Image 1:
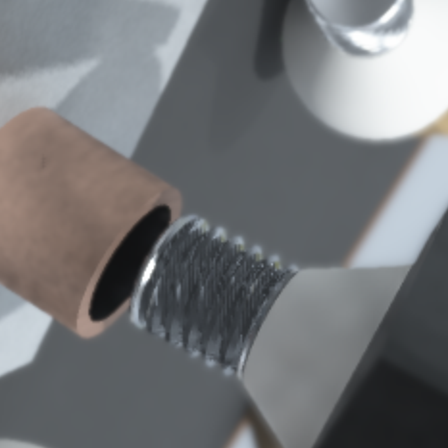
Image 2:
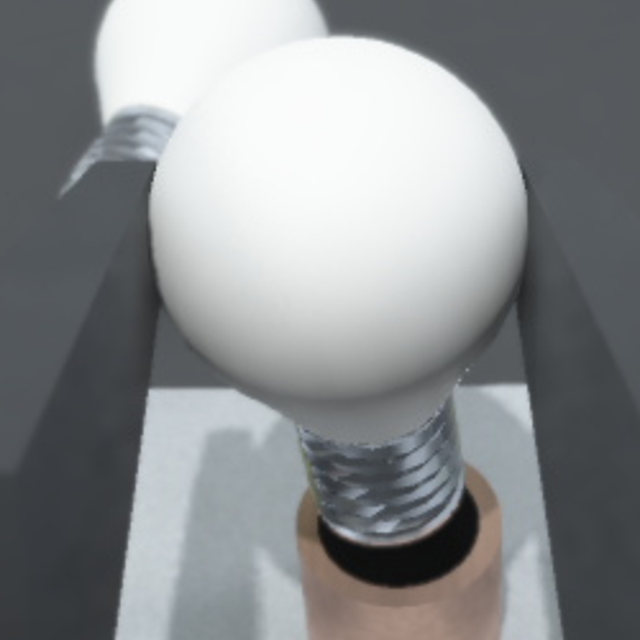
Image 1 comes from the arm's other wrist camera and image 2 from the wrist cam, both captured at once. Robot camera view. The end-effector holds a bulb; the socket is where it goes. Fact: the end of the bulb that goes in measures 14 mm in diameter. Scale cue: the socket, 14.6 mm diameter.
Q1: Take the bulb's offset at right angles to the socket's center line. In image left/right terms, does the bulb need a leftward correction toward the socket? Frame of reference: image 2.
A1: No

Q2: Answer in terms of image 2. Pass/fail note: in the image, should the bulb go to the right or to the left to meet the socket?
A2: To the right

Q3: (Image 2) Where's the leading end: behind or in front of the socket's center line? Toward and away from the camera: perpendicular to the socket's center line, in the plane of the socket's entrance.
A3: behind

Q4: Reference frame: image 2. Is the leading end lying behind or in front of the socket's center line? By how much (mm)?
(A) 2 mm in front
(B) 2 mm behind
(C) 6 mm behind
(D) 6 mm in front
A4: B

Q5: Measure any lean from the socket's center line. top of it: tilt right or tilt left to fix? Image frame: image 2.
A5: right

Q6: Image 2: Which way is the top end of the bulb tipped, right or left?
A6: It's tipped left.
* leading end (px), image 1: (161, 268)
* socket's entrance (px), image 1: (130, 263)
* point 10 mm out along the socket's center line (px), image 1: (209, 313)
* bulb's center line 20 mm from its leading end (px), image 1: (326, 354)
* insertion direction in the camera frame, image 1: [-0.84, -0.53, 0.07]
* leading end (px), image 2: (389, 487)
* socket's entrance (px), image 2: (398, 521)
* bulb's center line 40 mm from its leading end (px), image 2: (321, 143)
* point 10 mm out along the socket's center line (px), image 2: (394, 448)
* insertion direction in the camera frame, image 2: [0.06, 0.74, 0.67]
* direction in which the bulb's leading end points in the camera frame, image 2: [0.15, 0.74, 0.66]
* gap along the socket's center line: 3 mm
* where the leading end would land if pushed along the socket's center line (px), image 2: (390, 506)
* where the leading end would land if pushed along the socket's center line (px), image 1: (140, 255)

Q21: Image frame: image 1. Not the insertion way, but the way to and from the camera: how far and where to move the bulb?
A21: 1 mm closer to the camera

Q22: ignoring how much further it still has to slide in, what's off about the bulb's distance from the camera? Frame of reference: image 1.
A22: it's too far
